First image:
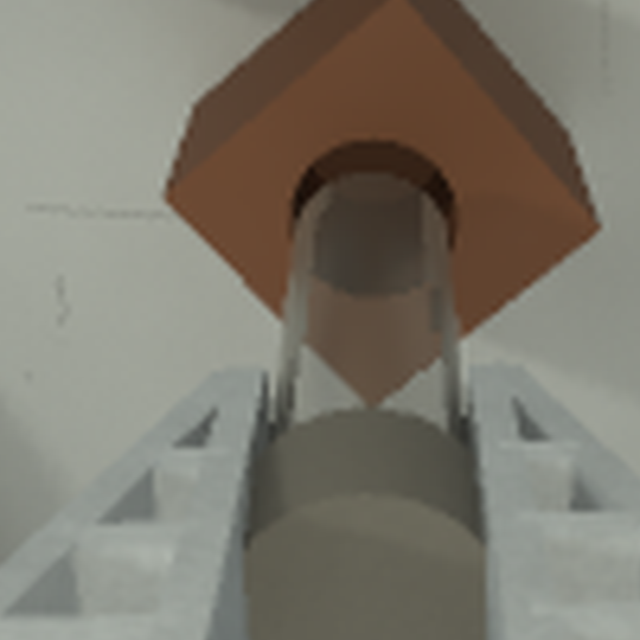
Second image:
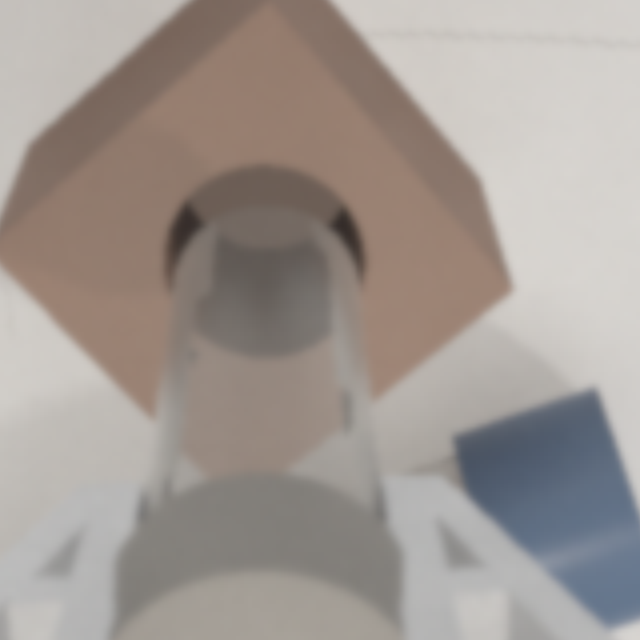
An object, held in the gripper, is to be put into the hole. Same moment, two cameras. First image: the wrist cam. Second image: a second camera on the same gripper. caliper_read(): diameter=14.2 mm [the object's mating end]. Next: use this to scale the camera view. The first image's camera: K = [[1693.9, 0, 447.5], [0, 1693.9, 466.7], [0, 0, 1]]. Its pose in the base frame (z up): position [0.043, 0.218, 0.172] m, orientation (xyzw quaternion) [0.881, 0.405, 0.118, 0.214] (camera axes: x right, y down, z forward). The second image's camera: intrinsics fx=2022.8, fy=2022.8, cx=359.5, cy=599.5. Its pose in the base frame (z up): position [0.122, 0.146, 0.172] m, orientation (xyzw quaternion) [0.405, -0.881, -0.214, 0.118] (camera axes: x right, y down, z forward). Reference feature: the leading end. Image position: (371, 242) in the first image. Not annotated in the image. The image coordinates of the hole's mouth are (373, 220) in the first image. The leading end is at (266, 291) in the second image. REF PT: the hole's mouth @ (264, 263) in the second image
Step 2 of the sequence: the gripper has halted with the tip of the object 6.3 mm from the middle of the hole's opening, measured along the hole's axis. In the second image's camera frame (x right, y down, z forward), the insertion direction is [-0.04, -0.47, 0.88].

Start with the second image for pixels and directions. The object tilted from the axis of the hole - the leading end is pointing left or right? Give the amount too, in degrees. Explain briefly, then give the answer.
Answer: Leading end at (266, 291)
50 mm back along its center line: (262, 603)
If it were straight, that would be at (262, 603)
The difference has a component of 0.3 px right
At about 18.42 px/mm, that's 0.3 / 18.42 = 0.0 mm
Its tail end leans asin(0.0 / 50) = 0° that way
Answer: 0°

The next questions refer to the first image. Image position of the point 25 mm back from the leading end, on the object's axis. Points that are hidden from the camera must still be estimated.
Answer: (369, 355)

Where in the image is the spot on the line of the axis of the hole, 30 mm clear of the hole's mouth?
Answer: (372, 350)

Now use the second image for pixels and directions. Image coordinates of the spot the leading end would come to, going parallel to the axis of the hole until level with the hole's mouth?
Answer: (267, 265)

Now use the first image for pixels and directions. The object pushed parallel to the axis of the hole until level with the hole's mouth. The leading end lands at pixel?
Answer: (371, 219)
